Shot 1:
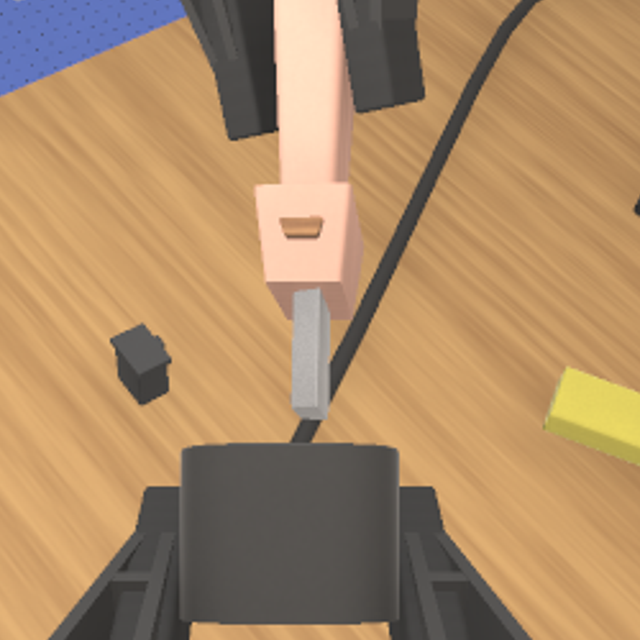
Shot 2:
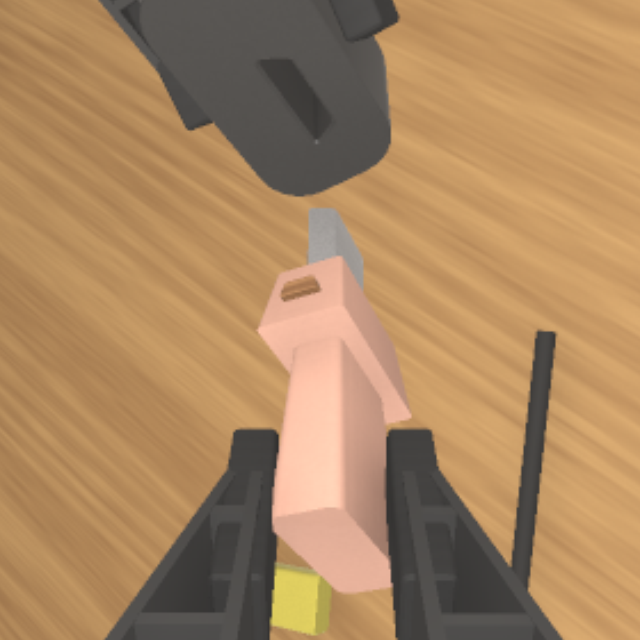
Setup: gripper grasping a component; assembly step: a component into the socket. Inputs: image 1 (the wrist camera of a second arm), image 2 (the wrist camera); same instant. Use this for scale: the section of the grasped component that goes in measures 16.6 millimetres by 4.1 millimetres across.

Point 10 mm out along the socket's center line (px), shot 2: (300, 141)
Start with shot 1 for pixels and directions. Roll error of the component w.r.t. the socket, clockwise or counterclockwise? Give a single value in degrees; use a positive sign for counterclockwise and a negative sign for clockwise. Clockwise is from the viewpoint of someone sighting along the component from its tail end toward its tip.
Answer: -8
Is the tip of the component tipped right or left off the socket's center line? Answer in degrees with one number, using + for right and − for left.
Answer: -1
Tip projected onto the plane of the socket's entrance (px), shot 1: (309, 474)
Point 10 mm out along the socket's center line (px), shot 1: (272, 386)
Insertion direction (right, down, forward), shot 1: [0.00, 1.00, -0.04]
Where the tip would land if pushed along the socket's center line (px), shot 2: (337, 199)
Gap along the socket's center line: 9 mm
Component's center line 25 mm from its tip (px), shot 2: (339, 354)
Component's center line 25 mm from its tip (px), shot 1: (313, 248)
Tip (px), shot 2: (338, 236)
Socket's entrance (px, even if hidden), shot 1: (272, 463)
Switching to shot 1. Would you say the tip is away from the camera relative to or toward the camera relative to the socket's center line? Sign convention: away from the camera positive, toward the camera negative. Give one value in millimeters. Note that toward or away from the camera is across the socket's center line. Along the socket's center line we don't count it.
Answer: 21
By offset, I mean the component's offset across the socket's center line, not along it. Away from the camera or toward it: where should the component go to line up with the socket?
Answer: Toward it
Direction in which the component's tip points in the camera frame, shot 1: [-0.02, 1.00, -0.04]
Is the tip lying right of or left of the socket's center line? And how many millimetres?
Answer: 5 mm right
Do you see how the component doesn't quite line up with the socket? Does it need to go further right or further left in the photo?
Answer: It needs to go further left.
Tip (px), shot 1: (309, 413)
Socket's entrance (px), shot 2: (299, 98)
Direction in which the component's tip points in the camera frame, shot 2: [0.01, -0.86, 0.52]
